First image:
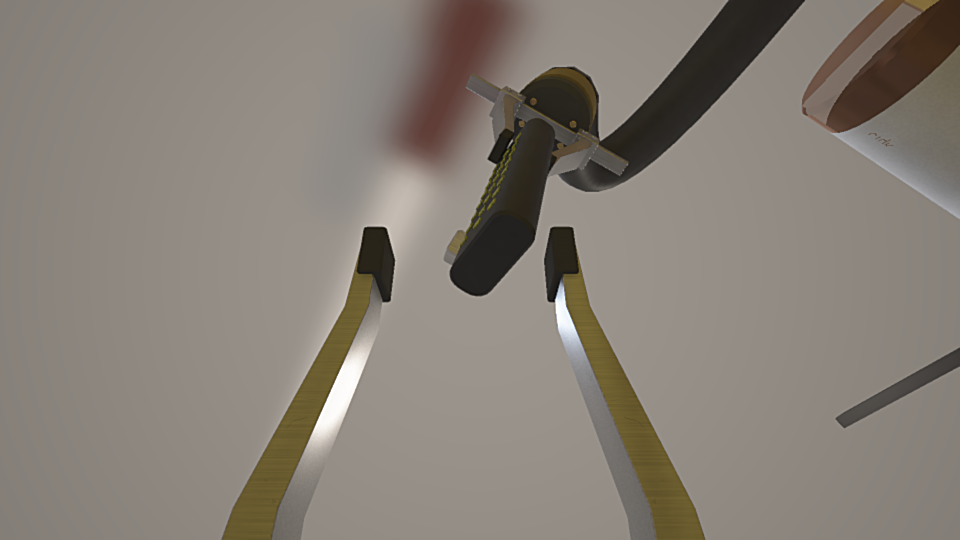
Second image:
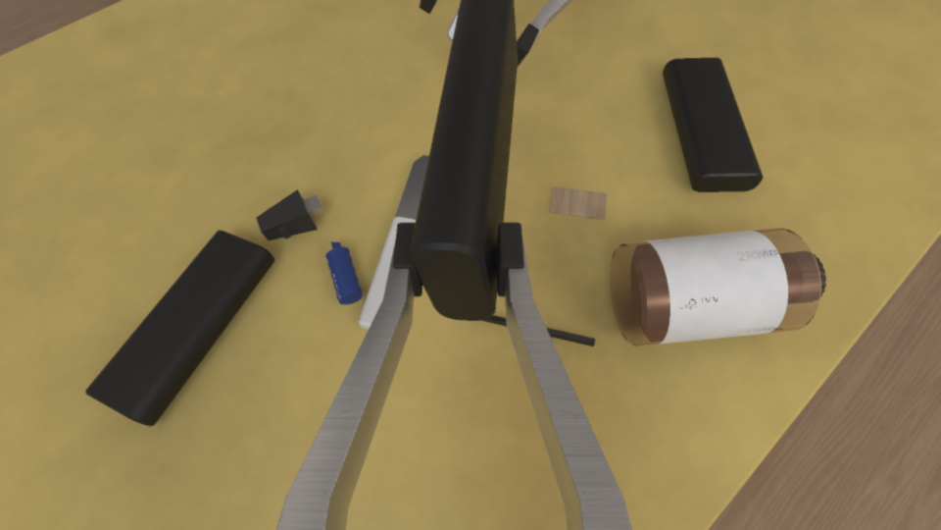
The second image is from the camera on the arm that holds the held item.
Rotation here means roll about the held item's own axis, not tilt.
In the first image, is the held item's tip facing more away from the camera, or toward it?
toward
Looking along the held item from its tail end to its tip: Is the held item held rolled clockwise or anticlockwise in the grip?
anticlockwise
